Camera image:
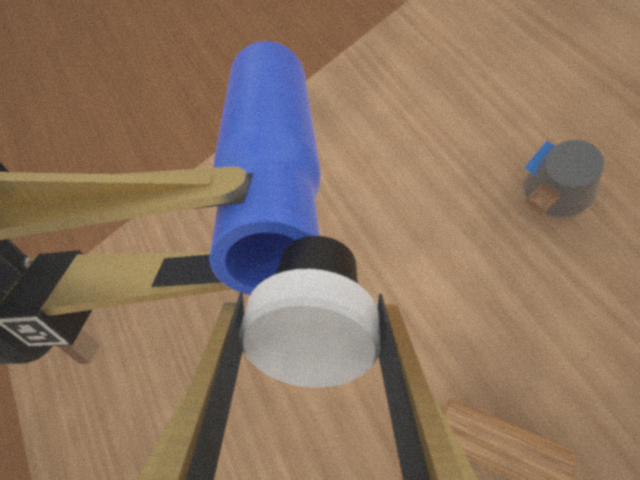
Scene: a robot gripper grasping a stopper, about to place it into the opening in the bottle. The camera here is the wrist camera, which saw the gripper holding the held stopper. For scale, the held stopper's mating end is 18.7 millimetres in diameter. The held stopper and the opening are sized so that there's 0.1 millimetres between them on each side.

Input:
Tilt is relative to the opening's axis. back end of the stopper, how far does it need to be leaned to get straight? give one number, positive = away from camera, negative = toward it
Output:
+5°

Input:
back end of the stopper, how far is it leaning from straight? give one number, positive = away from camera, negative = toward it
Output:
-5°

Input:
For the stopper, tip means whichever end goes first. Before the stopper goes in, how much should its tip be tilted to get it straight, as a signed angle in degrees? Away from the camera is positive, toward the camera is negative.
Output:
-5°

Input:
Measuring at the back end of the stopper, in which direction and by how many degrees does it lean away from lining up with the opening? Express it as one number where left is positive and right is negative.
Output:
+10°

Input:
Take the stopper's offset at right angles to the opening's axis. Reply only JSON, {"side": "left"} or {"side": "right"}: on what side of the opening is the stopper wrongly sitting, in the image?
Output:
{"side": "right"}

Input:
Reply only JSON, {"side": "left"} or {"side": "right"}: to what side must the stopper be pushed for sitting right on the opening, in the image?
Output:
{"side": "left"}
